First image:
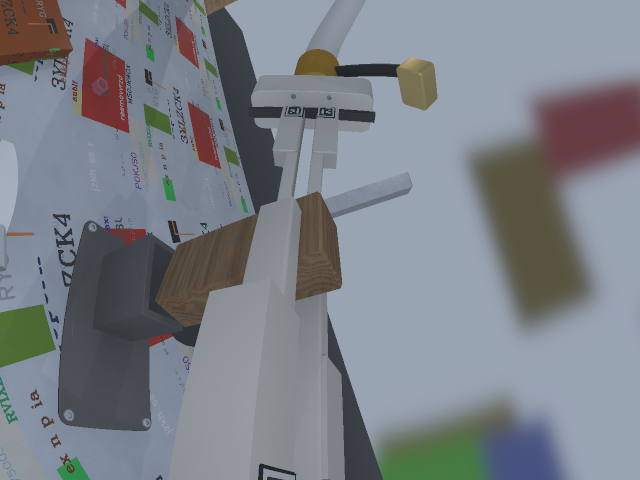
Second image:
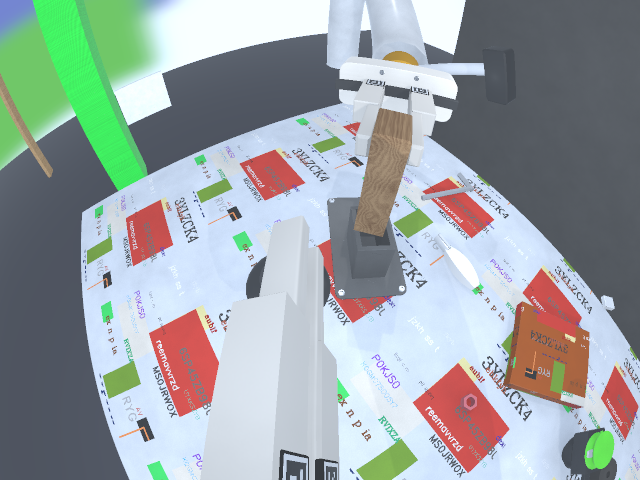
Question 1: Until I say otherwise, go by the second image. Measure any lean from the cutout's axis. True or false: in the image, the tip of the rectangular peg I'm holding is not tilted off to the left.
False
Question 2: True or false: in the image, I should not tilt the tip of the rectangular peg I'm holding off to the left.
True
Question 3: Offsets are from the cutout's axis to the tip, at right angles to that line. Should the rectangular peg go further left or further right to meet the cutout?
right
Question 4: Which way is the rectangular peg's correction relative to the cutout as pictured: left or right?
Right
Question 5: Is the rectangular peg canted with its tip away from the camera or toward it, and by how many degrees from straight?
Tip toward the camera, 2°
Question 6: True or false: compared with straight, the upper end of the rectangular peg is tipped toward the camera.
False
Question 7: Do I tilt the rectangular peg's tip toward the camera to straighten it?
No.
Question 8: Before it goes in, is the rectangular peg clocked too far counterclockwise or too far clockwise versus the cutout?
clockwise
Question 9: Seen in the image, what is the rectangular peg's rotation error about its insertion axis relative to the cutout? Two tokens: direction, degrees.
clockwise 18
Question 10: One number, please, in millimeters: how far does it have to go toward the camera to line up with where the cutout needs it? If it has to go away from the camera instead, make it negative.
+2.8 mm
